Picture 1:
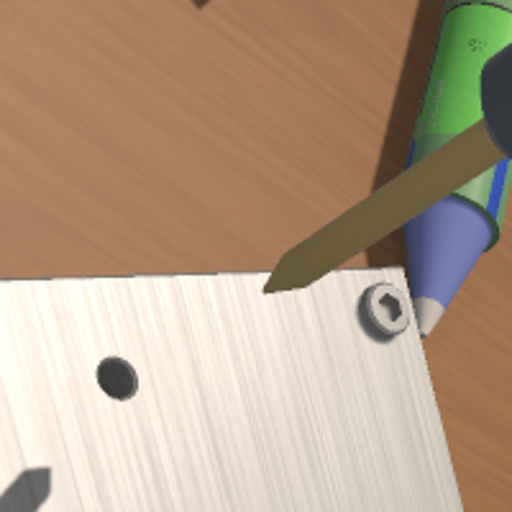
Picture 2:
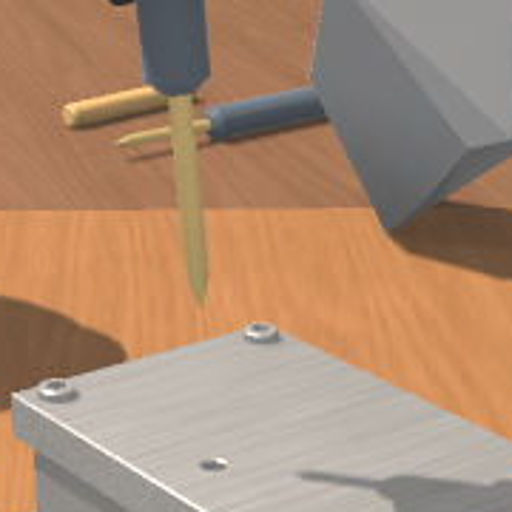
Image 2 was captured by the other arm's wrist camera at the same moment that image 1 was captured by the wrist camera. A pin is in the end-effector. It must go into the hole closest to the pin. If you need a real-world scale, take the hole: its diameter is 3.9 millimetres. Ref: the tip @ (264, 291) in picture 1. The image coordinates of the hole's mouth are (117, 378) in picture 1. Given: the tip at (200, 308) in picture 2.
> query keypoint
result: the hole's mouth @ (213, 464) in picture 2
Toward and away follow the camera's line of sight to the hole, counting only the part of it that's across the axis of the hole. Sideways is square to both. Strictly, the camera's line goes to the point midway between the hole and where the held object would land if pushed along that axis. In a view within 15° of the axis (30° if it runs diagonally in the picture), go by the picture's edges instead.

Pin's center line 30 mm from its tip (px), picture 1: (479, 147)
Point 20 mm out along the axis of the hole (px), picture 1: (220, 324)
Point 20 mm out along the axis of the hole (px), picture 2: (214, 344)
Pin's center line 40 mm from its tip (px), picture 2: (174, 45)
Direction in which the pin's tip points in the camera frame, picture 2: [0.09, 0.90, 0.42]
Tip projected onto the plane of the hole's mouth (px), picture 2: (200, 463)
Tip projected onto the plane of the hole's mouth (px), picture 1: (127, 363)
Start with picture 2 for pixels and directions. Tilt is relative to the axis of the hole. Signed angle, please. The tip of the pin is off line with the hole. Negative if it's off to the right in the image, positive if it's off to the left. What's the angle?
-6°
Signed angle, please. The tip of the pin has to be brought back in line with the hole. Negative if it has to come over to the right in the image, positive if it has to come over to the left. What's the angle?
6°
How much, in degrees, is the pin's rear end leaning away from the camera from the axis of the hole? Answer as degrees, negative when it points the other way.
-1
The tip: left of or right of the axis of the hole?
Left
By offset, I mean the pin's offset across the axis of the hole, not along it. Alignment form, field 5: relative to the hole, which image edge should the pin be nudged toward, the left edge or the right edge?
Right edge
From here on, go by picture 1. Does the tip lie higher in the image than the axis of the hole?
Yes
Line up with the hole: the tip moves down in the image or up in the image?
Down
